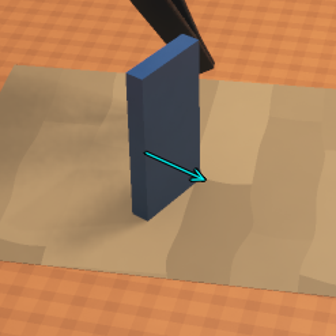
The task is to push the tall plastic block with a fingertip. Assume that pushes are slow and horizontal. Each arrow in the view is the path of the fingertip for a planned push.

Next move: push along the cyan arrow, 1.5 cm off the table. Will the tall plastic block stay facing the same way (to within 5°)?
No.
